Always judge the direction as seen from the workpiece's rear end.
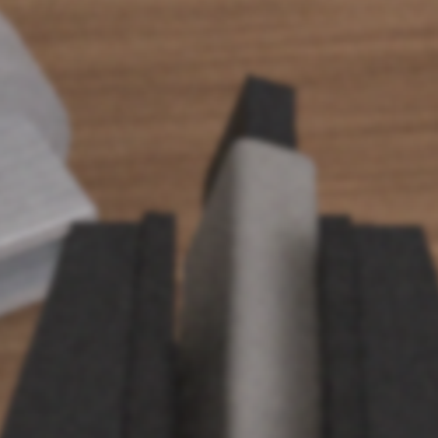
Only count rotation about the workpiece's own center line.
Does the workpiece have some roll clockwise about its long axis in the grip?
yes
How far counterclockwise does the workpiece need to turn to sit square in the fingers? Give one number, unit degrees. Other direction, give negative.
19
